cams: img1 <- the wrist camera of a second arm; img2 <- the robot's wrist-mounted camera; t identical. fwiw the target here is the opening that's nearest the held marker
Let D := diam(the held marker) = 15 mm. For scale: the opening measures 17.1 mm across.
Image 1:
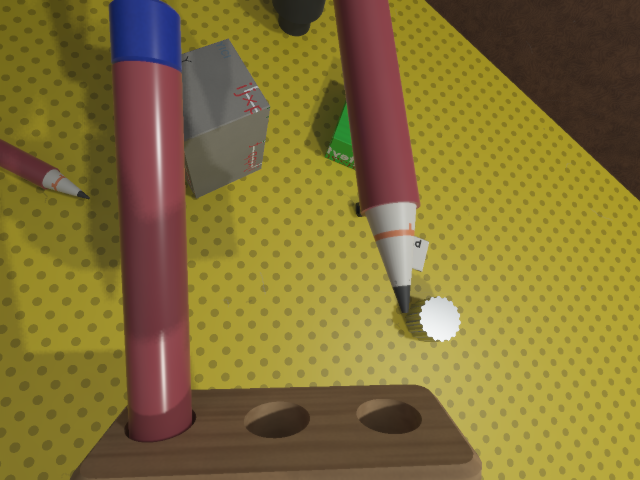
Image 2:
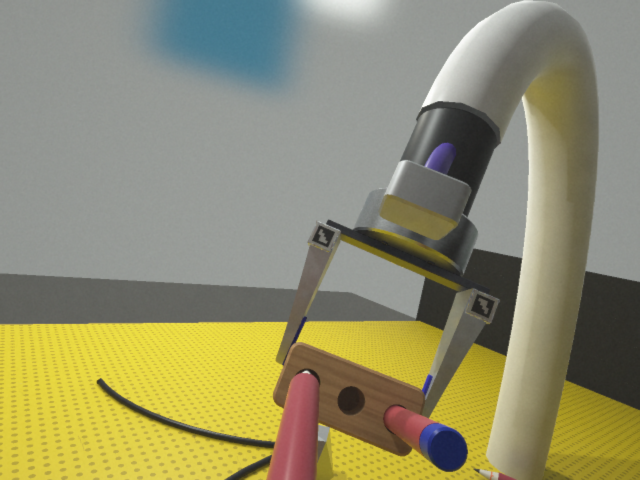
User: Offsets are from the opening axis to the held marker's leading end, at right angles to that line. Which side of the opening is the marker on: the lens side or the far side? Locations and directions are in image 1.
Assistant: the lens side
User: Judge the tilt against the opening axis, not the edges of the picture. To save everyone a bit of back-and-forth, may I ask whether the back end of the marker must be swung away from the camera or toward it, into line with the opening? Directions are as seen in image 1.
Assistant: Toward
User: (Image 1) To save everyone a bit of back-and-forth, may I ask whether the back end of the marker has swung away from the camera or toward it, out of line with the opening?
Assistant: Away
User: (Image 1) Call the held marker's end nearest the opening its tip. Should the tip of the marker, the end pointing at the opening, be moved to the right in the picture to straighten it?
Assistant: No
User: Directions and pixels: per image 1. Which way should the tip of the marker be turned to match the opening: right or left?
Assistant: Left
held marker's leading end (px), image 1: (405, 312)
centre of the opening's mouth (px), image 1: (388, 415)
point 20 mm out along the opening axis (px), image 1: (390, 342)
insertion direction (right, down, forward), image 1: [-0.01, 0.99, 0.11]
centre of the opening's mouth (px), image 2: (306, 382)
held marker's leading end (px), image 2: (306, 371)
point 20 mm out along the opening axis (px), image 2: (305, 383)
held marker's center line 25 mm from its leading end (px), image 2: (304, 387)
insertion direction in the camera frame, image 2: [0.00, 0.32, 0.95]
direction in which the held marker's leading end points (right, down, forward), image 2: [0.01, 0.01, 1.00]
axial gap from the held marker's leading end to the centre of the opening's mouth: 30 mm
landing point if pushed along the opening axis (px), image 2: (308, 371)
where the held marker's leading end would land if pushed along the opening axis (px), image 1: (401, 429)
